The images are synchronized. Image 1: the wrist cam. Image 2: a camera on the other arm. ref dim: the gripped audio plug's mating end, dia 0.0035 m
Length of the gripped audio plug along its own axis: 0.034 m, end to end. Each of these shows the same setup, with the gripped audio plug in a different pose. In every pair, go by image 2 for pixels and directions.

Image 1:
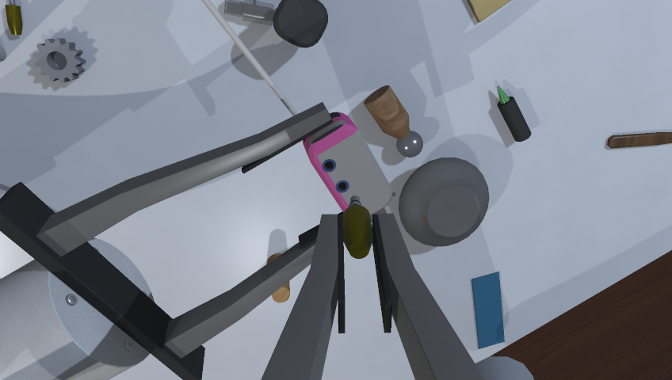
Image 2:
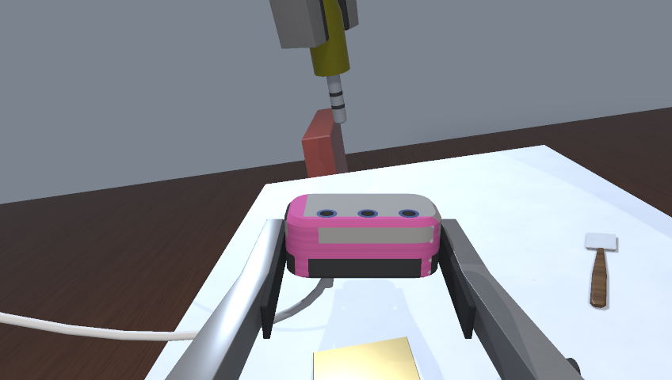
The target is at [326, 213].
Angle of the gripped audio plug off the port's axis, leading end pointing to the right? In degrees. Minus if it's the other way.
+9.1

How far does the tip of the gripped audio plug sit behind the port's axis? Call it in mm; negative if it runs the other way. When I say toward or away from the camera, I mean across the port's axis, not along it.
+3
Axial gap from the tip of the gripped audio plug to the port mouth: 26 mm

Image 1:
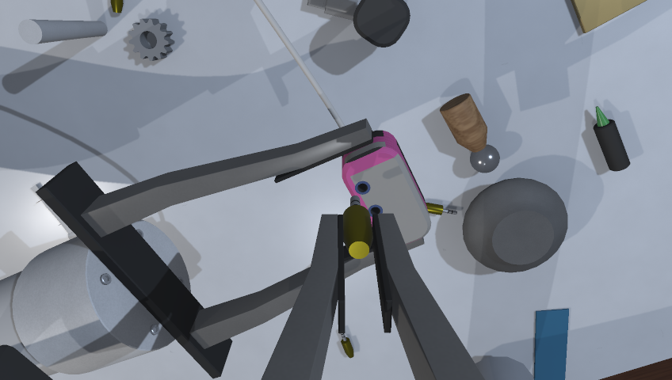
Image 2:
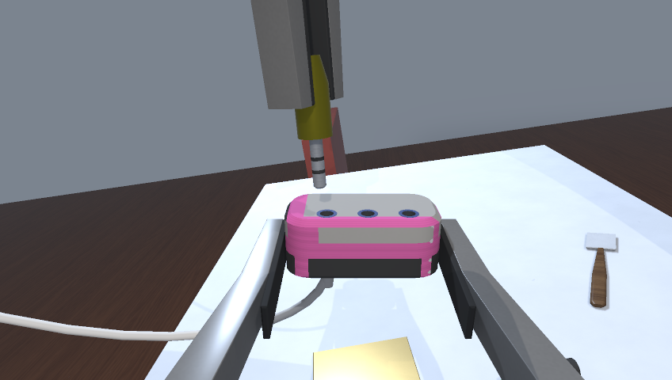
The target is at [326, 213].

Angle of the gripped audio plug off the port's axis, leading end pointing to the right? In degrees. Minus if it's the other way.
+4.2

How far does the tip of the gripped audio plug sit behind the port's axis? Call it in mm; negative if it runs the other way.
-3
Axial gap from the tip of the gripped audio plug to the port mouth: 9 mm
